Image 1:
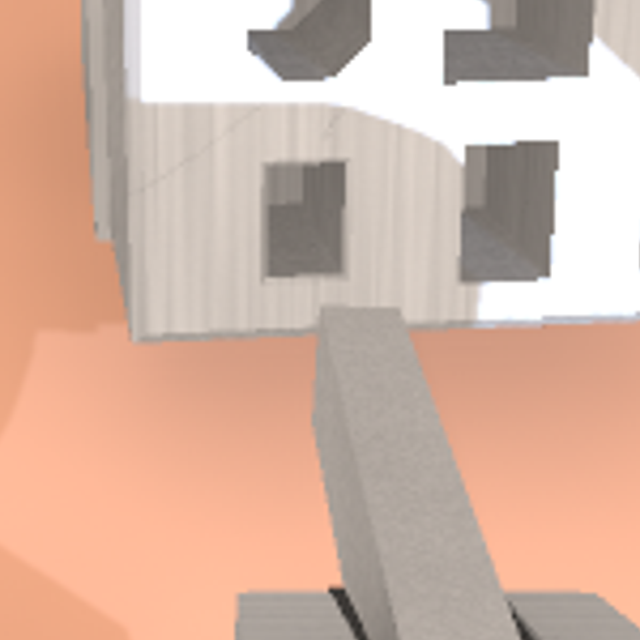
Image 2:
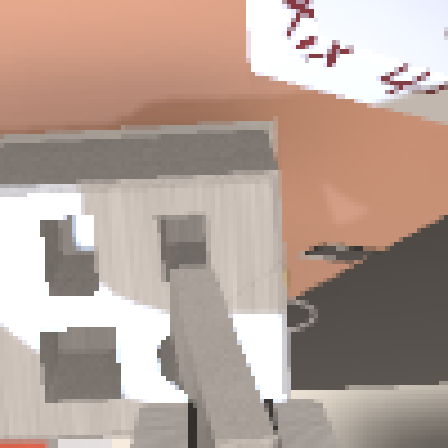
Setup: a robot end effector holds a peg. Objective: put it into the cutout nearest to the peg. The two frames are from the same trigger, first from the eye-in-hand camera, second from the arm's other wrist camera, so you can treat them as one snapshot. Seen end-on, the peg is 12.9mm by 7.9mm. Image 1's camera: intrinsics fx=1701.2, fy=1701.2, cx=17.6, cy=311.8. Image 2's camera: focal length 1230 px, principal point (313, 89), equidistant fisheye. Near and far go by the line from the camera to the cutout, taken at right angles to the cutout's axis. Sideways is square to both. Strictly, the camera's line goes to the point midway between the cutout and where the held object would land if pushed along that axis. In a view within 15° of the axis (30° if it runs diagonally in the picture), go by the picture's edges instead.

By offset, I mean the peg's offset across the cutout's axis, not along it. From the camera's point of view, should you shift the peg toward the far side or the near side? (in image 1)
The near side
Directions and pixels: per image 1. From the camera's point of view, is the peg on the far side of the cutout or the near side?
The far side
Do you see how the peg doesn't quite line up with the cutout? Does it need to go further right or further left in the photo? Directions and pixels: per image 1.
It needs to go further right.
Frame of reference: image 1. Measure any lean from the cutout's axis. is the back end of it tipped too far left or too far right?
left
